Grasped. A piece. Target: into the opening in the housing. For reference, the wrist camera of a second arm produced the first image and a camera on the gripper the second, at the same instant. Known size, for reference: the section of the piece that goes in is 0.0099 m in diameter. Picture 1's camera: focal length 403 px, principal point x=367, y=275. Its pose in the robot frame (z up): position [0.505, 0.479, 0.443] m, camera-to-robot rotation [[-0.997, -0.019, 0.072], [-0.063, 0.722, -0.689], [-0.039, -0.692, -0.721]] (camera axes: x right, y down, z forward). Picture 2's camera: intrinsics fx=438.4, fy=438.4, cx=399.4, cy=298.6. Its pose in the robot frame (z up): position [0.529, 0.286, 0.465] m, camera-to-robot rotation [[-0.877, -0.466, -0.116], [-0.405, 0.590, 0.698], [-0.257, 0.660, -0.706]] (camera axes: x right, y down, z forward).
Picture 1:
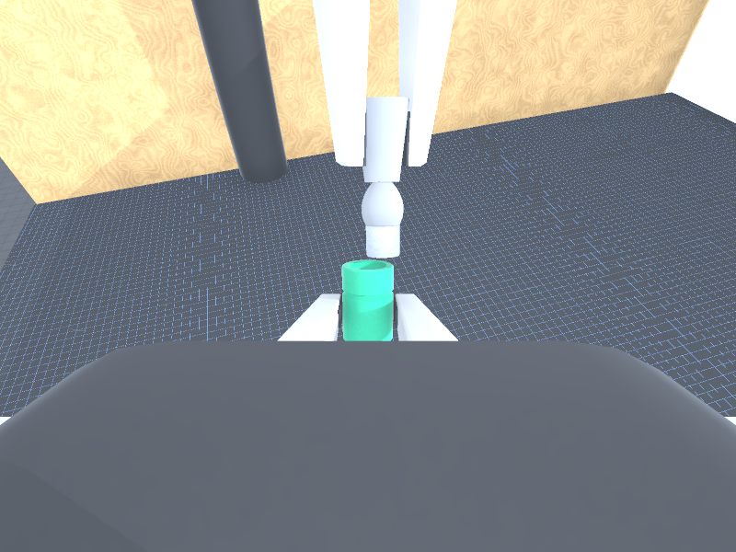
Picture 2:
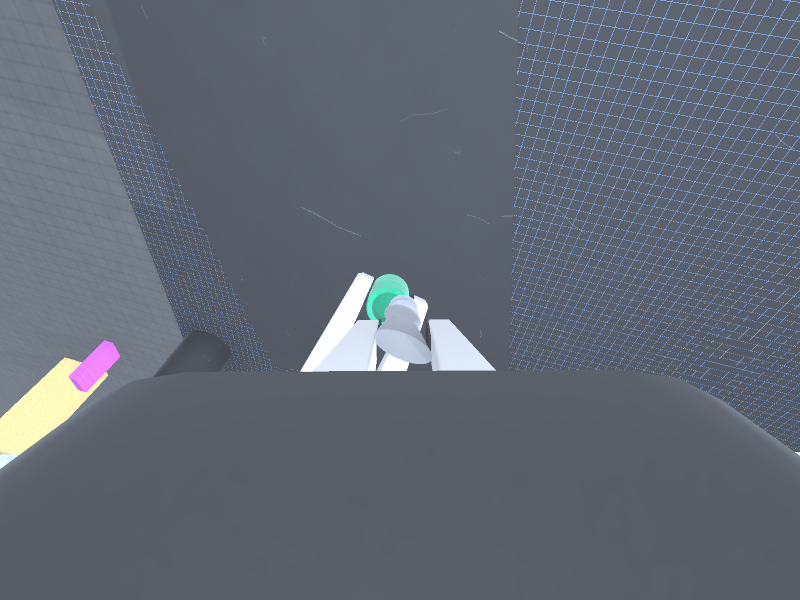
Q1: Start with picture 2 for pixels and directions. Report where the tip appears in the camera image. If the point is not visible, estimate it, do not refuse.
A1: x=402, y=308

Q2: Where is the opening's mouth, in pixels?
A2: x=387, y=308

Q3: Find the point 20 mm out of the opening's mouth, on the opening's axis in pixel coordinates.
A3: x=385, y=325

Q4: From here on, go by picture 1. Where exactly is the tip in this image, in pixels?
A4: x=383, y=255

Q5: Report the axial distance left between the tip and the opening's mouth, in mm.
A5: 2.3

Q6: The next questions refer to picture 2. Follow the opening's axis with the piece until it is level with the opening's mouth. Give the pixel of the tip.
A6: x=402, y=306

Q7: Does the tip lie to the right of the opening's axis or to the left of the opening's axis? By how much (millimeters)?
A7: 5.1 mm right

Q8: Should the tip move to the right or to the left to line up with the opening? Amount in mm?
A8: 5.1 mm left

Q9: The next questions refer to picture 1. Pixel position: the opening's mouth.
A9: x=367, y=265

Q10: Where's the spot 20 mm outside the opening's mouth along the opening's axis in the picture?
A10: x=367, y=195

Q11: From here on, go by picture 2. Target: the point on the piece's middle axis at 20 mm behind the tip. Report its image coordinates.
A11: x=402, y=323

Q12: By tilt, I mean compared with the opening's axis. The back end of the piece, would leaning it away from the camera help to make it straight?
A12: Yes

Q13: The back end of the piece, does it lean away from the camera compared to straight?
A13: No

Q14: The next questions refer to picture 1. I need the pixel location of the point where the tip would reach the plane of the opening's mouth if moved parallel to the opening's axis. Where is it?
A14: x=383, y=263

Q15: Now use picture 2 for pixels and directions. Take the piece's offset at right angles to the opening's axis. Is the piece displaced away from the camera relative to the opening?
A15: No

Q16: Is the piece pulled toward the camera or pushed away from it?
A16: pulled
